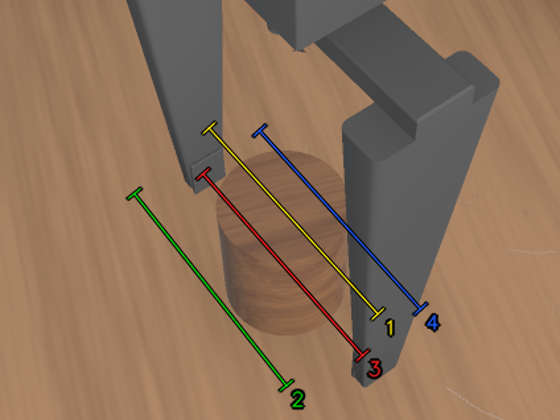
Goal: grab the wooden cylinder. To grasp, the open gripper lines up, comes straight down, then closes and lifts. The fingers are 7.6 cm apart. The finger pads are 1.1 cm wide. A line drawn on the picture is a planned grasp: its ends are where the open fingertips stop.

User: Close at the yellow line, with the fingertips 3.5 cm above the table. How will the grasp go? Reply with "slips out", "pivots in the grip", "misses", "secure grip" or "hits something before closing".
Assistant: secure grip
